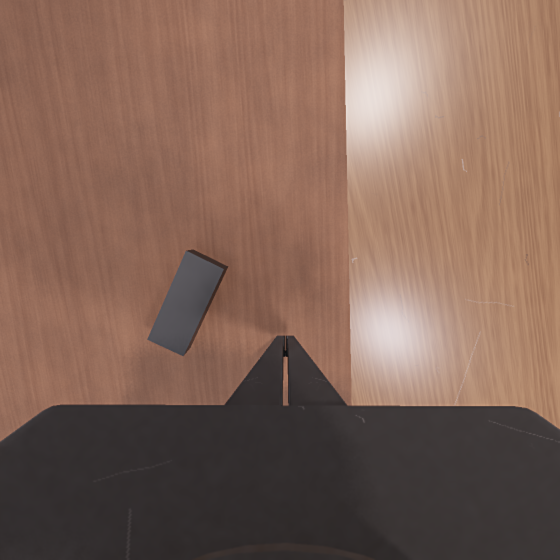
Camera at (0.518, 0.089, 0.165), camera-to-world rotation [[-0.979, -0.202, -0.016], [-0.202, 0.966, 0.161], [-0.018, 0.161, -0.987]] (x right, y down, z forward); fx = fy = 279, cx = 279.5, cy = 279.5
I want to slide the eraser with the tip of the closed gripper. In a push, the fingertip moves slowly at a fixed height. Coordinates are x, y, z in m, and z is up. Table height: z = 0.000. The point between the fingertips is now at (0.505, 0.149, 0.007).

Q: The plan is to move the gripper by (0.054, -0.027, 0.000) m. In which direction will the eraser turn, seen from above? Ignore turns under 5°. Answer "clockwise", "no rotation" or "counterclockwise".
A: counterclockwise
